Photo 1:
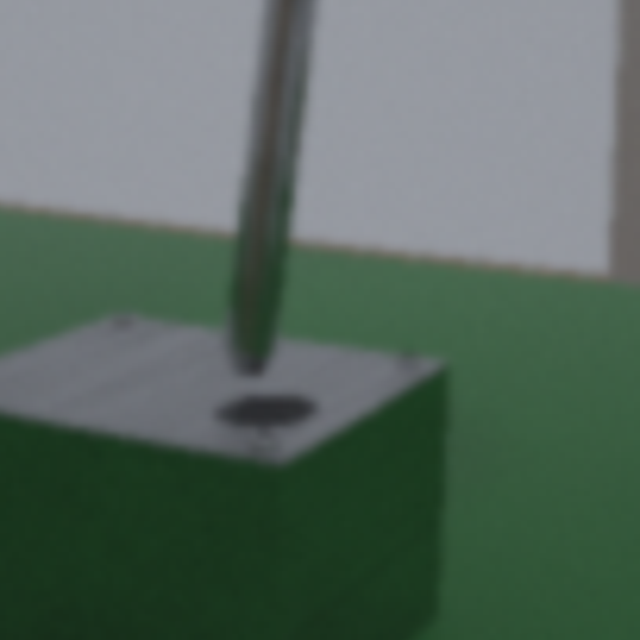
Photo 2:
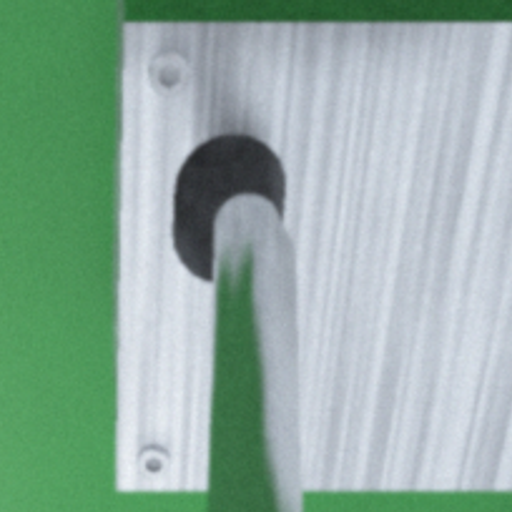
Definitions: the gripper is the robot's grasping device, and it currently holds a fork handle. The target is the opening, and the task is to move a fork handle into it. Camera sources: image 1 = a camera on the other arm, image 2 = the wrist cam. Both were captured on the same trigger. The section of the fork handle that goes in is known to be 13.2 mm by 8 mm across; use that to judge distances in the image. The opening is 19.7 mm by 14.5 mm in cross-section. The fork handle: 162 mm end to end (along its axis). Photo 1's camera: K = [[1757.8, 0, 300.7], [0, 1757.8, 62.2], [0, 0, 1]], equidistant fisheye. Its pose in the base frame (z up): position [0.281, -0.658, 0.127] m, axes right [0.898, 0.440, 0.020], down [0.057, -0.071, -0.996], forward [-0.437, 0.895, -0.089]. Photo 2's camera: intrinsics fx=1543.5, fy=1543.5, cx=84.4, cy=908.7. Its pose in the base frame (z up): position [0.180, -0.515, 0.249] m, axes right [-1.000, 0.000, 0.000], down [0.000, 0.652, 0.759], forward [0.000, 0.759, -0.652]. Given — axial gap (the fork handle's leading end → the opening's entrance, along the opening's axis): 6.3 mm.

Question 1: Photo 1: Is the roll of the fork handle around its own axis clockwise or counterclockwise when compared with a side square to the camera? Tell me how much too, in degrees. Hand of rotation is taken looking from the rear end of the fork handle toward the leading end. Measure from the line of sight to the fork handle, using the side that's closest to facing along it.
Can't tell exactly from this view: somewhere between 16 degrees clockwise and 19 degrees counterclockwise. A closer look or another angle would help.
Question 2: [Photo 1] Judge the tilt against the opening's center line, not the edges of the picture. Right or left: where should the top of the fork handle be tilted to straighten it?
left
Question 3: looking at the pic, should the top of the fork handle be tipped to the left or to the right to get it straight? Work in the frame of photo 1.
left
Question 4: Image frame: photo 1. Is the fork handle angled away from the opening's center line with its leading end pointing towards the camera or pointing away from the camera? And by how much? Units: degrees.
towards, 3 degrees
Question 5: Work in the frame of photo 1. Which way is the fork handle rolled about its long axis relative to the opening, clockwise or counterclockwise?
counterclockwise
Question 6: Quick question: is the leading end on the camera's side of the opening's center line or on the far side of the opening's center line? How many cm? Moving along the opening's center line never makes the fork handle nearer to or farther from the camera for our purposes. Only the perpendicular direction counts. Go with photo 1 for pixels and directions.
far side, 0.02 cm
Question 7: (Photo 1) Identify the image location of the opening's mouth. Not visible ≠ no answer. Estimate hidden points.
(267, 410)
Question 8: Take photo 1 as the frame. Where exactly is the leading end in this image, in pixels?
(246, 371)
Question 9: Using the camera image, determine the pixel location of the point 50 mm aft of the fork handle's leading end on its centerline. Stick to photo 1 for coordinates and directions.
(284, 53)
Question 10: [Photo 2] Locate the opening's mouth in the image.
(228, 211)
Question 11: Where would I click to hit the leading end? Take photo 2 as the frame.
(255, 224)
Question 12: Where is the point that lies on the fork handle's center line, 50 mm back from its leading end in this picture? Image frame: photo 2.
(255, 480)
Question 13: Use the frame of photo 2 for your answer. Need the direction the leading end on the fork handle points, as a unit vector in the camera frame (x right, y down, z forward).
[0.07, -0.81, 0.58]
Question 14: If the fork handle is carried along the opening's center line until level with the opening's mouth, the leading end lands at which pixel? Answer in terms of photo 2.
(252, 201)
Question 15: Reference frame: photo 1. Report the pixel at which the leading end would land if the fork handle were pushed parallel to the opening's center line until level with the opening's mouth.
(246, 409)
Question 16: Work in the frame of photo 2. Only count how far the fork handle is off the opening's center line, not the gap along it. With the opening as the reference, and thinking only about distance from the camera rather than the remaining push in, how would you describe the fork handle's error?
Closer to the camera than the target
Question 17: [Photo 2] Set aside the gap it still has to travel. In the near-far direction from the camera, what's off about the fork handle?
It's too near the camera.
